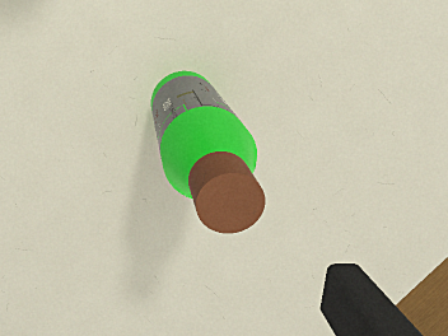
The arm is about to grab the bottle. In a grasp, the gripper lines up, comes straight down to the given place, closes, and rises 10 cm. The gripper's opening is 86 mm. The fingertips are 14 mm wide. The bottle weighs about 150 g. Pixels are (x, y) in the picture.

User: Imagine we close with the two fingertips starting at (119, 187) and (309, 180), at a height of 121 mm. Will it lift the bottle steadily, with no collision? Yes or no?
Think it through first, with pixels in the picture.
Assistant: Way in: clear.
The fingers overlap it by 21 mm from their tips.
Width at the pads: 27 mm
Once gripped, the pads press on it head-on.
Weight: about 150 g
Center of mass: (197, 132), 2 mm horizontally from the middle of where it's gripped
The pads can hold that.
Answer: Yes
